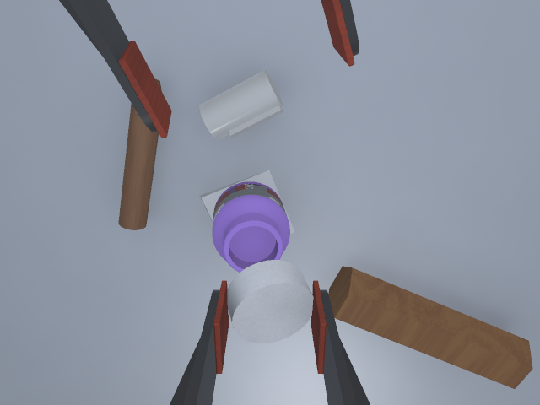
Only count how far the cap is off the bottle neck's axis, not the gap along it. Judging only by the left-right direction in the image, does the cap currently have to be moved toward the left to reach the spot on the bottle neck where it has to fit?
Yes
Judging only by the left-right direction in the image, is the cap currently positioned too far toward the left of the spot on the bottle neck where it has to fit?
No
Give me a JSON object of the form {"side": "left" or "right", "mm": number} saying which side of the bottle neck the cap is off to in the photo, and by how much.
{"side": "right", "mm": 2.8}
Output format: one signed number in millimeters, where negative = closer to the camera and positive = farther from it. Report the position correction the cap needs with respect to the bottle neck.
-2.4
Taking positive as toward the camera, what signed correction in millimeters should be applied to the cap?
+2.4 mm
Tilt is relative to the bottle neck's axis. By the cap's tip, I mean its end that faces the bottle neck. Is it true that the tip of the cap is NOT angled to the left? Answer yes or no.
no
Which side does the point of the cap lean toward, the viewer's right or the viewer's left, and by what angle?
The viewer's left, 8°
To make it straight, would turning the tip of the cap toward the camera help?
No
